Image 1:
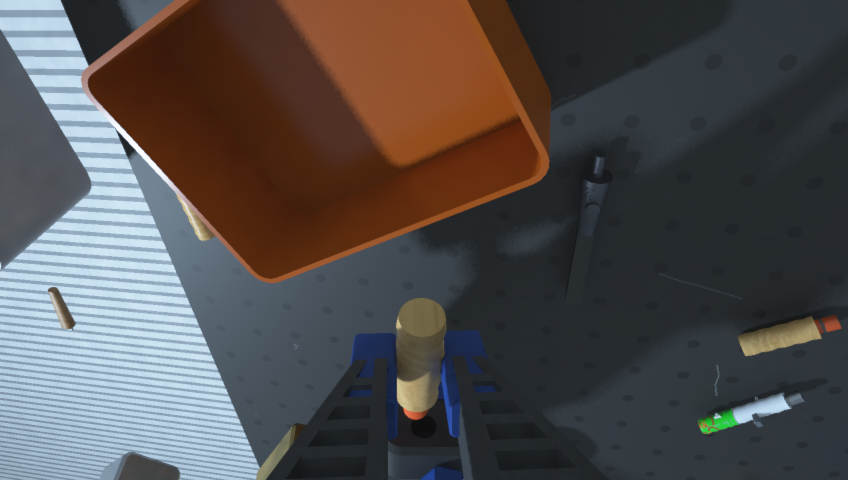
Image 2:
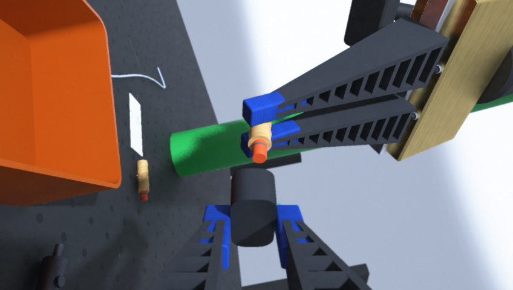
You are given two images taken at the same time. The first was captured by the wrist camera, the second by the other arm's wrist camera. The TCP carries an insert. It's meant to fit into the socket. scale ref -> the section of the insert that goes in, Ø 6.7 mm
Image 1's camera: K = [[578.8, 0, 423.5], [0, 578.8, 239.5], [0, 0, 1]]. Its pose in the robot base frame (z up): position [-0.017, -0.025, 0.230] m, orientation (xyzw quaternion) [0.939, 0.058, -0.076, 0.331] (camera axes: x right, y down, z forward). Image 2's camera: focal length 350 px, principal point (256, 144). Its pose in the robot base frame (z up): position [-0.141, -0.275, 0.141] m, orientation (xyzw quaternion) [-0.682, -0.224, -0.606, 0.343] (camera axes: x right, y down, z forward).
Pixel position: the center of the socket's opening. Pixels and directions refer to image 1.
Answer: (423, 426)
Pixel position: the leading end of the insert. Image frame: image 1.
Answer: (415, 408)
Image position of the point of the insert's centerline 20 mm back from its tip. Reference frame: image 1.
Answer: (418, 371)
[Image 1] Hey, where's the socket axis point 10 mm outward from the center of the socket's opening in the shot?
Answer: (424, 408)
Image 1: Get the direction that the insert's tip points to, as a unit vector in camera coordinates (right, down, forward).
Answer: [-0.04, 0.68, 0.73]
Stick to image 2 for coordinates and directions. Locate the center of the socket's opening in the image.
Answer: (254, 185)
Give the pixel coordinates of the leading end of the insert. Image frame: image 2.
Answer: (259, 158)
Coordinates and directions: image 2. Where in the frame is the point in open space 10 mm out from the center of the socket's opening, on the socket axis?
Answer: (254, 168)
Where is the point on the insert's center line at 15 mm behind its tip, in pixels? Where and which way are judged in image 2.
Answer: (259, 136)
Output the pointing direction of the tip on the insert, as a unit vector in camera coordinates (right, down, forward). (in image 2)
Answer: [-0.03, 0.68, -0.74]
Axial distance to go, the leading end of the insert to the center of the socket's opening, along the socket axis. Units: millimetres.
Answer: 14 mm
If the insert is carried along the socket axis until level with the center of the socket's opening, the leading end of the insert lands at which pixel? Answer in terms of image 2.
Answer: (260, 182)
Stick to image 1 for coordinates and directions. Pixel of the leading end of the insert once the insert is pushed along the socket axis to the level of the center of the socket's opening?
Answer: (414, 433)
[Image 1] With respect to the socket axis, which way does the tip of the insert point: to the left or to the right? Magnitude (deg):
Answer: Left, 0.9°
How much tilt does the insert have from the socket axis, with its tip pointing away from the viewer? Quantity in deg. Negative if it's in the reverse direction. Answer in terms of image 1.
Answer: 3.0
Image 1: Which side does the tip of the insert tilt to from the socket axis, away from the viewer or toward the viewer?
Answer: Away
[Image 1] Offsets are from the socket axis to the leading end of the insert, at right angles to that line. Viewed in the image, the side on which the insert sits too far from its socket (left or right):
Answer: Left
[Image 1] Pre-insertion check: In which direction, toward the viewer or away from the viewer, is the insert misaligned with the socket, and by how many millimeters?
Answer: Toward the viewer, 2 mm
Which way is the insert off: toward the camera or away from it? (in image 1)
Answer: Toward the camera, 2 mm.
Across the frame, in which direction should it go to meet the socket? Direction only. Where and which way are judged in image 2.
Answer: left
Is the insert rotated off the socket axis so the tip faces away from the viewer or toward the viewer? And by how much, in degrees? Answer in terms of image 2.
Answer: Toward, 0.9°
